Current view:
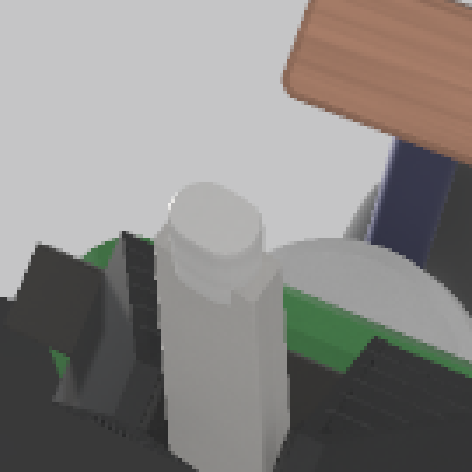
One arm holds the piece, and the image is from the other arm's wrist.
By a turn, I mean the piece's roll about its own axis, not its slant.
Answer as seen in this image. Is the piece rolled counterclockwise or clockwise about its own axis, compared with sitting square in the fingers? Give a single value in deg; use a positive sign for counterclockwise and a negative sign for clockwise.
-9

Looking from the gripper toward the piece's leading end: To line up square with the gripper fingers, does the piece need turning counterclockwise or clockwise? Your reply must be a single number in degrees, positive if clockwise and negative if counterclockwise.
9

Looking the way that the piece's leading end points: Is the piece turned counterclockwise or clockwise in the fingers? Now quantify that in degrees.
counterclockwise, 9°

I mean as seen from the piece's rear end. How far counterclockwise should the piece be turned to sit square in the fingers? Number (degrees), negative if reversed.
-9
